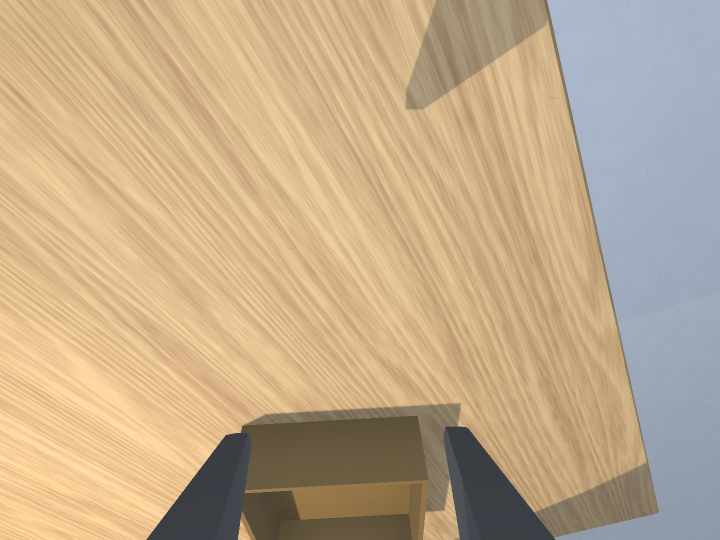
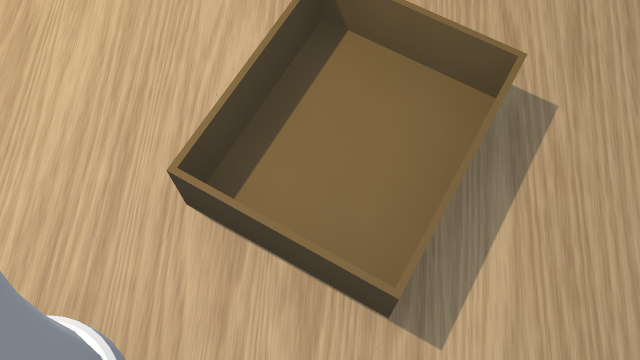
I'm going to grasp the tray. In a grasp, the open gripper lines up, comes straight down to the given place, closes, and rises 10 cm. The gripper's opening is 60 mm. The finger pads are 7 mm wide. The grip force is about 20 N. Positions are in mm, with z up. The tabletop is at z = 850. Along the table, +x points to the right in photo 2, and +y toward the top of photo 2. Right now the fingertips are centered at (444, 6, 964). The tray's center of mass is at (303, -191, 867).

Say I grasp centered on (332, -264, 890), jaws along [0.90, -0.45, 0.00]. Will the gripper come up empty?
No
